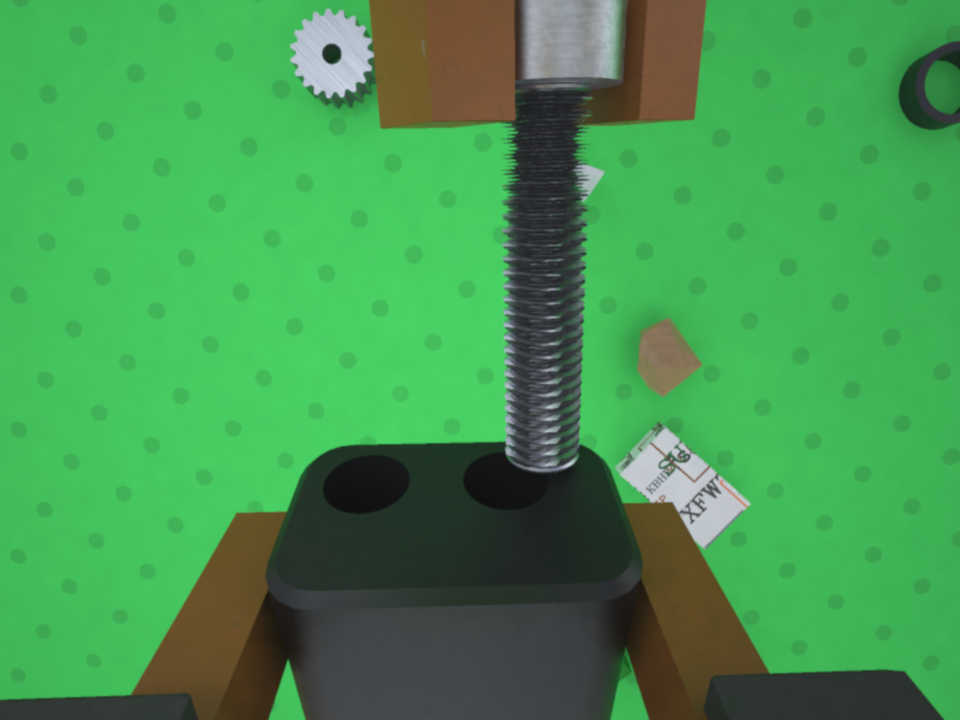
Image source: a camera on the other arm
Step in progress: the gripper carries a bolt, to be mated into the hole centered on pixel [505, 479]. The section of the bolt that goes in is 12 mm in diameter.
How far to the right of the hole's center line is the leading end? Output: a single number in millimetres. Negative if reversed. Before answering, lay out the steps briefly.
Leading end at (542, 455), hole at (505, 479)
Gap along the axis ≈ 0.9 mm
Pushed straight in, it lands at (541, 459)
Its miss has a component of 35.0 px to the right
Scale that way ≈ 6.38 px/mm
Offset = 35.0 / 6.38 = 5.5 mm
=> 5.5

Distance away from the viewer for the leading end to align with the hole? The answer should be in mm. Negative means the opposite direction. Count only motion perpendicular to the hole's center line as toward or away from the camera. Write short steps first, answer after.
Leading end at (542, 455), hole at (505, 479)
Gap along the axis ≈ 0.9 mm
Pushed straight in, it lands at (541, 459)
Its miss has a component of 22.1 px away from the viewer
Scale that way ≈ 4.19 px/mm
Offset = 22.1 / 4.19 = 5.3 mm
=> -5.3

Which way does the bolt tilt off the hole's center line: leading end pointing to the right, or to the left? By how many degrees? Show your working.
Leading end at (542, 455)
50 mm back along its center line: (545, 113)
If it were straight, that would be at (565, 114)
The difference has a component of 18.8 px to the left
At about 8.29 px/mm, that's 18.8 / 8.29 = 2.3 mm
Its back end leans asin(2.3 / 50) = 3° that way, so its leading end points to the right
=> 3 degrees right

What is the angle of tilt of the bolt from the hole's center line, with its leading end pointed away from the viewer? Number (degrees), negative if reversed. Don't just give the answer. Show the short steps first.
If it were straight, the bolt would be seen about 51° from end-on
It's seen about 59° from end-on
Its back end leans 59 - 51 = 8° away from the viewer, so its leading end points toward the viewer
=> -8

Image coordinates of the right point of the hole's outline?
(548, 482)

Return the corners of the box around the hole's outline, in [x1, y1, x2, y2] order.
[463, 452, 548, 509]

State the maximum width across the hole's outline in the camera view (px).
85

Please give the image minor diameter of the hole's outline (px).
58

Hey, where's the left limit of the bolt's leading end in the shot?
(506, 454)

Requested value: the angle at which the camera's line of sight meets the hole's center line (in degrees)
49

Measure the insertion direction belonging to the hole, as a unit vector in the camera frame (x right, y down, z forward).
[0.00, 0.87, 0.49]

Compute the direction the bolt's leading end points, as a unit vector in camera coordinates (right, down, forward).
[0.03, 0.93, 0.36]

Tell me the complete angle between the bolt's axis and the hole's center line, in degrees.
8
